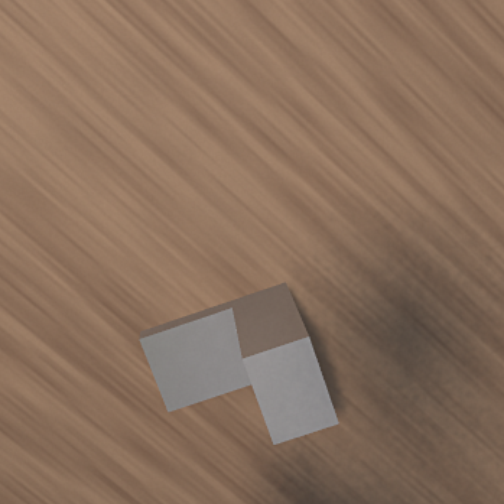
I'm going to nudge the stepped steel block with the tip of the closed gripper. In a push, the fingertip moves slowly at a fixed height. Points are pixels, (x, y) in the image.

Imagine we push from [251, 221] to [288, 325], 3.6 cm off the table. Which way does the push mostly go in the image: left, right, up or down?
down

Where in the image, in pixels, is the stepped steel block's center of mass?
[263, 356]

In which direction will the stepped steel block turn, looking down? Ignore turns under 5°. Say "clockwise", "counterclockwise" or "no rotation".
clockwise
